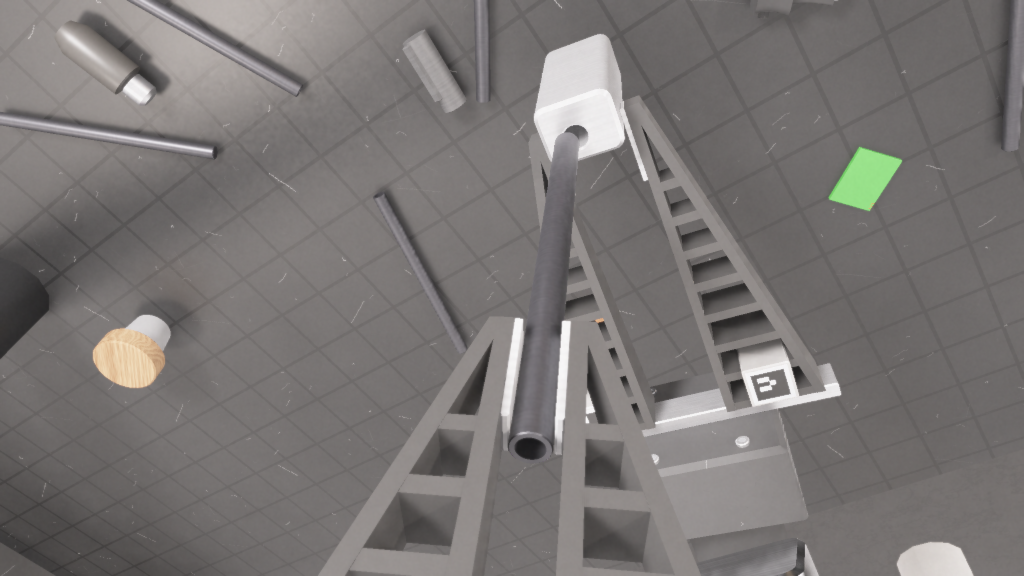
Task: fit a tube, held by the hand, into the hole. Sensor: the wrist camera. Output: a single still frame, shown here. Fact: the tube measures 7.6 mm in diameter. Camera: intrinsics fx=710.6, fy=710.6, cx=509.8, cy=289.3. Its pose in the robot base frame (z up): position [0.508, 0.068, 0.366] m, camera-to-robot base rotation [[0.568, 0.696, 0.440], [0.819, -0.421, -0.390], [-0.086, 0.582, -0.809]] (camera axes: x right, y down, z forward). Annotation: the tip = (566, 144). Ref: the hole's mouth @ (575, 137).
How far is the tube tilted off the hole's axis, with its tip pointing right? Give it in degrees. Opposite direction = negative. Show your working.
Tip at (566, 144)
50 mm back along its center line: (557, 225)
If it were straight, that would be at (558, 228)
The difference has a component of 1.9 px left
At about 3.99 px/mm, that's 1.9 / 3.99 = 0.5 mm
Its rear end leans asin(0.5 / 50) = 1° that way, so its tip points right
Answer: 1

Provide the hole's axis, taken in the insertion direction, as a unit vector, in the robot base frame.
[0.00, 0.02, -1.00]

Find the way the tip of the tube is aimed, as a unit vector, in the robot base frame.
[0.02, 0.02, -1.00]

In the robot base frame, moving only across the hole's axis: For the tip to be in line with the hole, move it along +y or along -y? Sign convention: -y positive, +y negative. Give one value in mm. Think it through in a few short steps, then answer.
Move right ≈ 2.6 mm, along [0.59, 0.80, 0.02]
Move farther from the camera ≈ -0.2 mm, along [0.81, -0.59, -0.01]
y: 2.6 × 0.8 + -0.2 × -0.59 = 2.2 mm
Answer: -2.2

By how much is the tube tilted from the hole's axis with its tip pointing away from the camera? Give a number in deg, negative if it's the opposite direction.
1

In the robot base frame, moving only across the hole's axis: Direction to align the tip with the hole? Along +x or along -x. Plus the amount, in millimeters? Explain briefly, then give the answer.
Move right ≈ 2.6 mm, along [0.59, 0.80, 0.02]
Move farther from the camera ≈ -0.2 mm, along [0.81, -0.59, -0.01]
x: 2.6 × 0.59 + -0.2 × 0.81 = 1.4 mm
Answer: +x, 1.4 mm

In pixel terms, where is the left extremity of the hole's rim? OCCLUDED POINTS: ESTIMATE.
(563, 136)

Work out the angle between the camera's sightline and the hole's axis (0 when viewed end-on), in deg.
24°

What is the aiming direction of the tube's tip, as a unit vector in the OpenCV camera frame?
[0.11, -0.58, 0.81]

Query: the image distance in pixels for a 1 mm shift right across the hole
3.2

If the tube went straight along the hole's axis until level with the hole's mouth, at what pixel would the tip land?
(567, 137)
